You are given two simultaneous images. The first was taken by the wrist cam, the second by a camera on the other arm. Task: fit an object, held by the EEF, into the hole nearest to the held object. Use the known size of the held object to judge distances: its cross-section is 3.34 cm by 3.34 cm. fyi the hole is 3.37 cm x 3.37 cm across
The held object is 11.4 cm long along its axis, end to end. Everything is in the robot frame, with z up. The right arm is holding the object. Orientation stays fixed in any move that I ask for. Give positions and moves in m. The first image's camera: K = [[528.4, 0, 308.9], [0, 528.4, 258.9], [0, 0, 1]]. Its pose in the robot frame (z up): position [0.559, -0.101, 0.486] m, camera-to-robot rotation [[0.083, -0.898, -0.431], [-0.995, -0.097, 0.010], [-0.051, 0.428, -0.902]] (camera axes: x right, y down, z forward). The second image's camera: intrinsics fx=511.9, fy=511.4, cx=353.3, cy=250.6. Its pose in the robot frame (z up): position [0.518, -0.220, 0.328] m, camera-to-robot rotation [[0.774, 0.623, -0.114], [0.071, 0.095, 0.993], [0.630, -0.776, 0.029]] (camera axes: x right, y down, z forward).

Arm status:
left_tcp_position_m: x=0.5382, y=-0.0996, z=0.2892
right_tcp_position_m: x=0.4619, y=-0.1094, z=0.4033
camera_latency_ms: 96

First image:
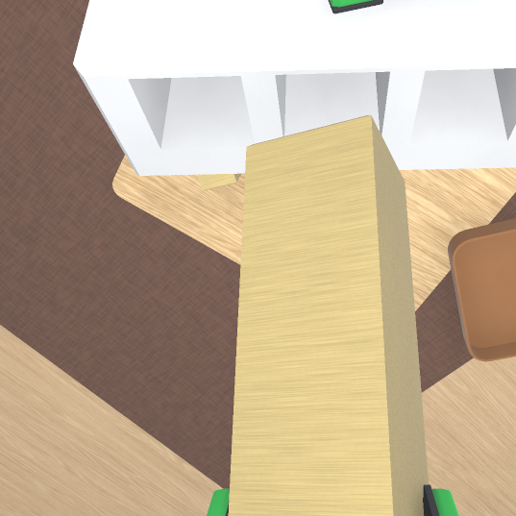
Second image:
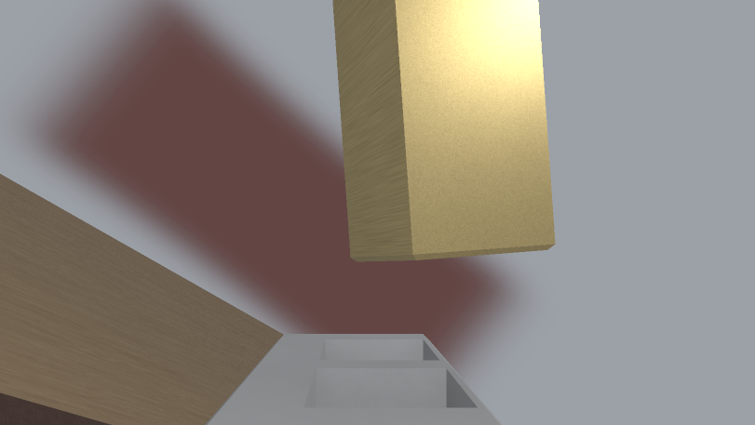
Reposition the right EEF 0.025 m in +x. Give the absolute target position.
x=0.4869, y=-0.1094, z=0.4033
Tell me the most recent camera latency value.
96 ms
